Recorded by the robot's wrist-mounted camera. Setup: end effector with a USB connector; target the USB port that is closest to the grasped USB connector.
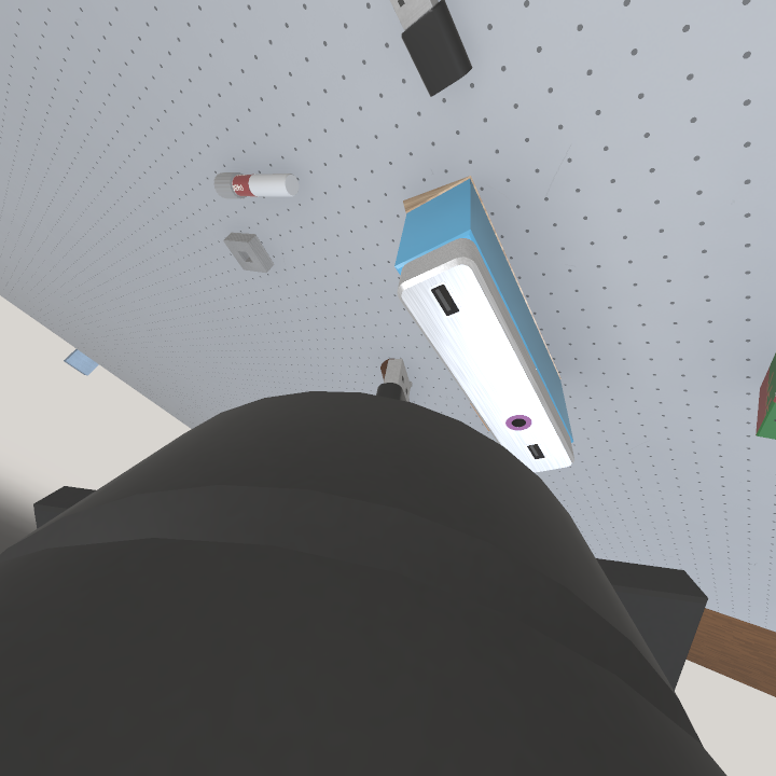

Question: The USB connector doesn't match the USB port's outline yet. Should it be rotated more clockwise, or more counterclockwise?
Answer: It should be rotated more counterclockwise.
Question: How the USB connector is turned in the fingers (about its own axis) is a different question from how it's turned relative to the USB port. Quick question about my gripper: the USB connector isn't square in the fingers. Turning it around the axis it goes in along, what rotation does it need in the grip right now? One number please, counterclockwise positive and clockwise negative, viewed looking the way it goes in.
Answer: -16°
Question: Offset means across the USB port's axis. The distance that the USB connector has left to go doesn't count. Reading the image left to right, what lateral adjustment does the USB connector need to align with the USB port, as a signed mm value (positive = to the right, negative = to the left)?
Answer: +12.1 mm
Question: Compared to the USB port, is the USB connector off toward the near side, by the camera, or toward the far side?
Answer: Toward the far side, 8.6 mm.
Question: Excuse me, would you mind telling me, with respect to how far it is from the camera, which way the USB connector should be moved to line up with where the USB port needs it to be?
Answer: Nearer the camera
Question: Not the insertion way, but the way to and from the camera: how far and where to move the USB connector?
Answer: 8.6 mm closer to the camera
